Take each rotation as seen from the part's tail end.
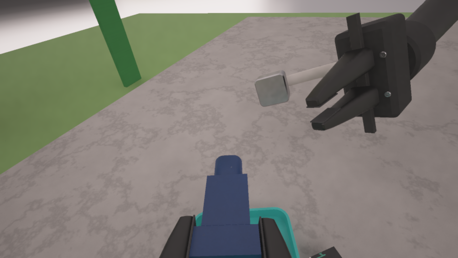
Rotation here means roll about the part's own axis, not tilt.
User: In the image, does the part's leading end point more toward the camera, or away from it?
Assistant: away

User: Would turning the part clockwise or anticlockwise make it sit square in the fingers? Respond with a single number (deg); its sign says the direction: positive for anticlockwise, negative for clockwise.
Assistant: -6
